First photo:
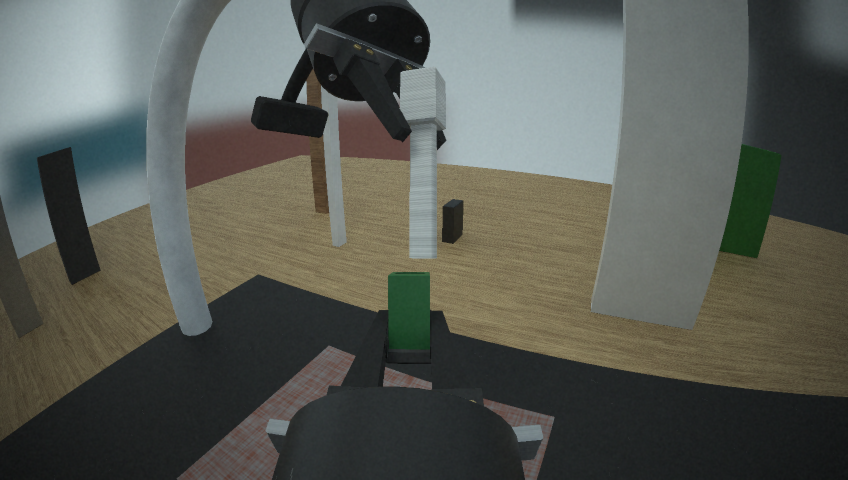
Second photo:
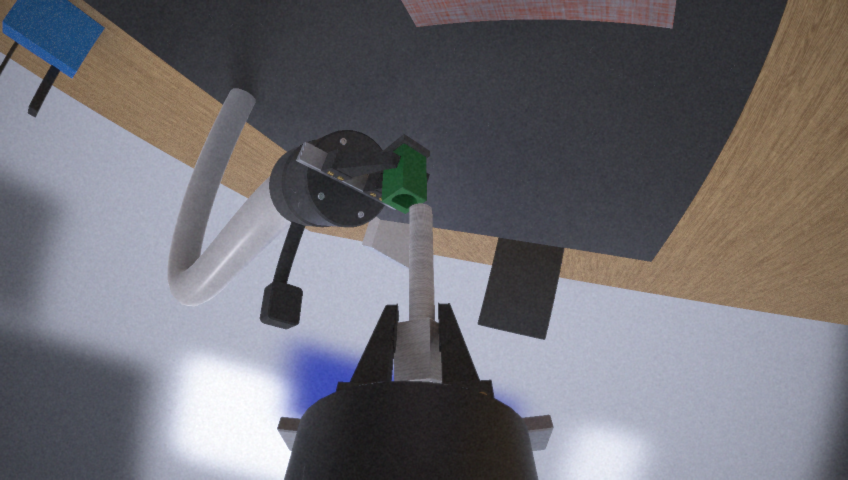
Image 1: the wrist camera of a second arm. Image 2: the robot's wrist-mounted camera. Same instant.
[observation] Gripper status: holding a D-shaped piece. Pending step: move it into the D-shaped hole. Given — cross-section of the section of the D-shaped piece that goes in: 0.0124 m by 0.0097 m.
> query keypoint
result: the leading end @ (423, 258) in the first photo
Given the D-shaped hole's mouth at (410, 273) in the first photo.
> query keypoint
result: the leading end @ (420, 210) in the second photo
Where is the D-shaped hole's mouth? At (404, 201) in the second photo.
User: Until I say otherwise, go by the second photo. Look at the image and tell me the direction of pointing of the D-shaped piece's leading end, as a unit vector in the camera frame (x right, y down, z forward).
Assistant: [-0.02, -0.87, 0.49]

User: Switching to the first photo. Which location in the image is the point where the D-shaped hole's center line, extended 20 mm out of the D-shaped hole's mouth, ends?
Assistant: (410, 227)

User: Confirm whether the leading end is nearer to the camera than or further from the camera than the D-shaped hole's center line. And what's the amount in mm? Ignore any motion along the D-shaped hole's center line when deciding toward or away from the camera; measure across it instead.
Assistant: further, 6.4 mm

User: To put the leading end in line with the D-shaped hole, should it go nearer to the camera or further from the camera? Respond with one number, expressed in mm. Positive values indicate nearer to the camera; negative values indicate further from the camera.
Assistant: +6.4

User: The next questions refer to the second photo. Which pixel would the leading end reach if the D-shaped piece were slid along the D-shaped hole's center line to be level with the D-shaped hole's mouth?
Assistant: (420, 200)

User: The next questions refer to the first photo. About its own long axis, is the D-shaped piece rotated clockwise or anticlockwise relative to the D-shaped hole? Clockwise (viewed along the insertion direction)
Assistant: clockwise

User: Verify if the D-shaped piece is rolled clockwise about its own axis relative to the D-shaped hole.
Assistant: yes

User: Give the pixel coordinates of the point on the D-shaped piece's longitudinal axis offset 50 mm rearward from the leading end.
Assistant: (423, 149)

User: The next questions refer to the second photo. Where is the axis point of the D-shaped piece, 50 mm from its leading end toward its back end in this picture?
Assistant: (421, 300)

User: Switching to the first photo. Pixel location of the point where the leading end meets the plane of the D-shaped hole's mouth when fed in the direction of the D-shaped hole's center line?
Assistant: (423, 272)

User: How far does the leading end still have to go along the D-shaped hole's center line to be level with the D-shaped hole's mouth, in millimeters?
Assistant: 6.4 mm

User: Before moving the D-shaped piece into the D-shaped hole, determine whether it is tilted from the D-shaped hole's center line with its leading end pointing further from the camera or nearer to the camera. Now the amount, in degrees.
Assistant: 0.0°

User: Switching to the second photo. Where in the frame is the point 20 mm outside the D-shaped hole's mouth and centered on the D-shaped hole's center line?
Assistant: (403, 233)
